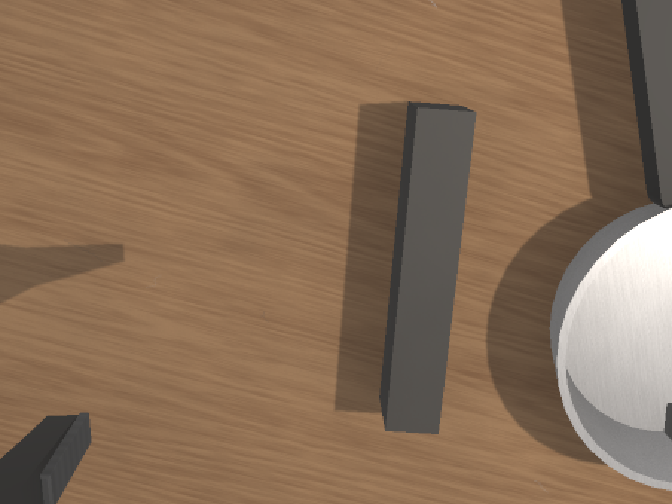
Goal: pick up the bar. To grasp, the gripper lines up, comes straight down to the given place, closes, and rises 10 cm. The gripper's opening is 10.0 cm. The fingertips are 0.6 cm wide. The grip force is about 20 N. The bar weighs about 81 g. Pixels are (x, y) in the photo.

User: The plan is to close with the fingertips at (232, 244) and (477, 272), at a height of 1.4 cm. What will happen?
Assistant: It's held firmly, and lifts cleanly.
